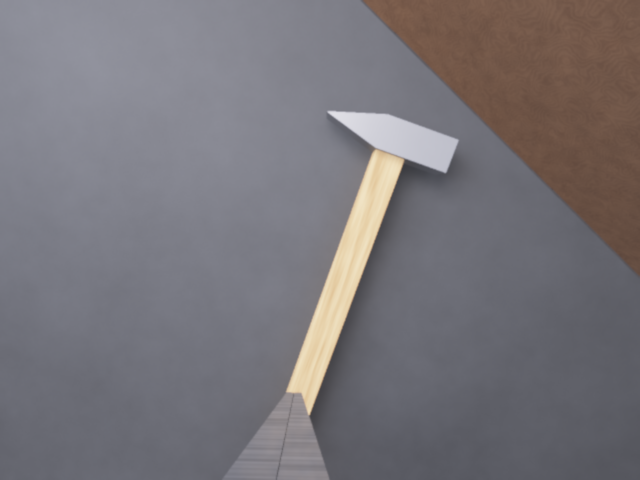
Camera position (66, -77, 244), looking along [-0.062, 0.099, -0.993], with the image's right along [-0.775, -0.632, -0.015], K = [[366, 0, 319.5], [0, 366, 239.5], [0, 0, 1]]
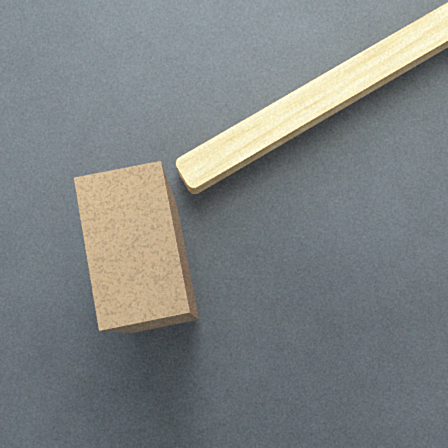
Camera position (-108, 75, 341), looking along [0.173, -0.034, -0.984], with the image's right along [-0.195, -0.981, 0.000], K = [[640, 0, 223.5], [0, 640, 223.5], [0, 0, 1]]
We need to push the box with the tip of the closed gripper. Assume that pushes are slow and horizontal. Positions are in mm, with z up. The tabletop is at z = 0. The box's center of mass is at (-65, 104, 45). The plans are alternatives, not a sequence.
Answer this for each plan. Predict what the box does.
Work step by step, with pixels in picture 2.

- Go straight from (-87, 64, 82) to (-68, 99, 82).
Center of mass: (144, 258)
Path: (240, 280) to (147, 251)
The push is 82 mm up, and the edge of the base is 21 mm past the center of mass.
Tipping takes table friction over about 0.3, and most tables have more.
Answer: It starts to tip over.

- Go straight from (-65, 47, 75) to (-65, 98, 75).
Center of mass: (144, 258)
Path: (268, 224) to (148, 248)
The push is 75 mm up, and the edge of the base is 18 mm past the center of mass.
Tipping takes table friction over about 0.2, and most tables have more.
Answer: It starts to tip over.
